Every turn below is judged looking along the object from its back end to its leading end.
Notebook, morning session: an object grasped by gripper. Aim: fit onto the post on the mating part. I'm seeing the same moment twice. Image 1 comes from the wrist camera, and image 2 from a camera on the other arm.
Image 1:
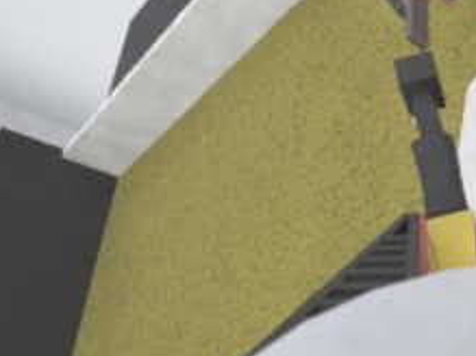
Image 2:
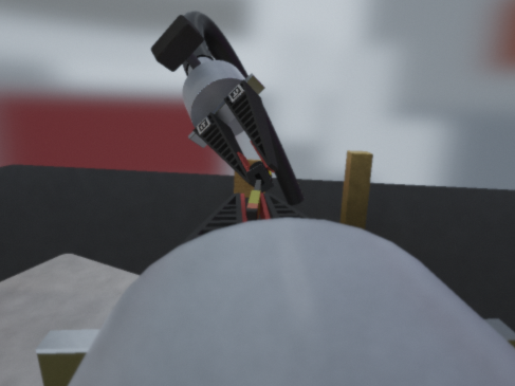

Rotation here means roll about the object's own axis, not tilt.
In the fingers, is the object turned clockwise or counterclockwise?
Counterclockwise
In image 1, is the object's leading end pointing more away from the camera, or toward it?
Away
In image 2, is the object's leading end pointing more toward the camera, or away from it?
Toward
